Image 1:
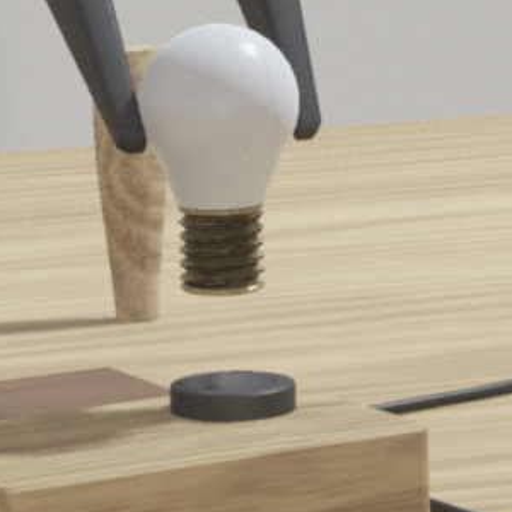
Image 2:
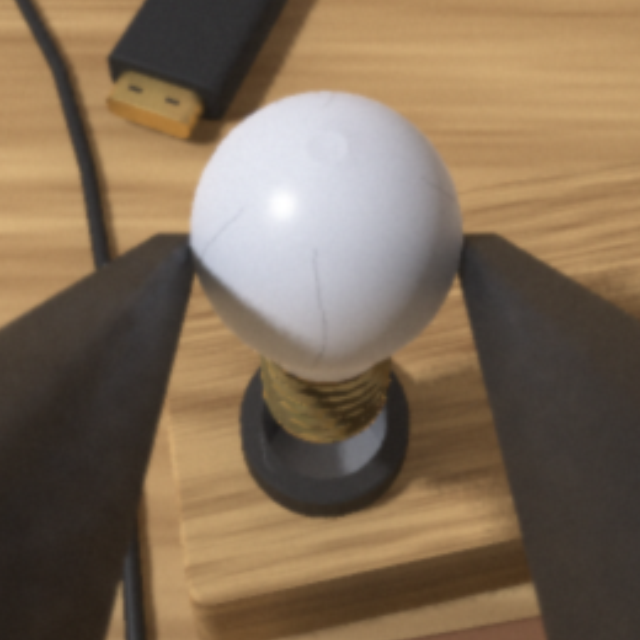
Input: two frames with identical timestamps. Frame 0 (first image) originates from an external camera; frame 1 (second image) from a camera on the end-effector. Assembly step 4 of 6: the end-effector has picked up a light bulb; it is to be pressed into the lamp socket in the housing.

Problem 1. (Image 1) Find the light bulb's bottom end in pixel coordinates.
(222, 288)
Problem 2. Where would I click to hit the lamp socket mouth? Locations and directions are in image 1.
(232, 382)
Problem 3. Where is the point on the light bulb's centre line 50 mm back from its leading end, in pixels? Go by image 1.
(216, 31)
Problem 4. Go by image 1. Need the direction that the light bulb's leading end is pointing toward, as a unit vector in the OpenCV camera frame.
[0.05, 0.97, 0.23]
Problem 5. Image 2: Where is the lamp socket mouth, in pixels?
(324, 415)
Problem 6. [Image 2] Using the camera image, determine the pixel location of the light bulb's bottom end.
(325, 384)
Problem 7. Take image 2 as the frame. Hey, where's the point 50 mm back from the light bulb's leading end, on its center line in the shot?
(327, 154)
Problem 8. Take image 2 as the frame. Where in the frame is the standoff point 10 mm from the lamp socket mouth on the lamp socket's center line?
(324, 383)
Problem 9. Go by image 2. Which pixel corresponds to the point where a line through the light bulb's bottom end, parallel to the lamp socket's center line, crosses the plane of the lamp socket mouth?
(325, 442)
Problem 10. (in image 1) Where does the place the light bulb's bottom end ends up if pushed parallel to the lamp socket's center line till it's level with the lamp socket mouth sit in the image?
(225, 378)
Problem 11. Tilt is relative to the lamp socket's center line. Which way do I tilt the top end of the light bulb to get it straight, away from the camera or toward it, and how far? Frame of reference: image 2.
Toward the camera, 2 degrees
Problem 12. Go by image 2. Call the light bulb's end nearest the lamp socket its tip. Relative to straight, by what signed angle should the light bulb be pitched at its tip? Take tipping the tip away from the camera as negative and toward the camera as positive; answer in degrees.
-2°
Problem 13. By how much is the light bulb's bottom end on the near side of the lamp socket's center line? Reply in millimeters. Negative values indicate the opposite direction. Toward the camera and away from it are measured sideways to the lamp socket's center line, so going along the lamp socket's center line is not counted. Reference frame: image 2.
3.8
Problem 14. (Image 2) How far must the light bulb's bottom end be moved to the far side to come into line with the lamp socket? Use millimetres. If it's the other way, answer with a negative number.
3.8
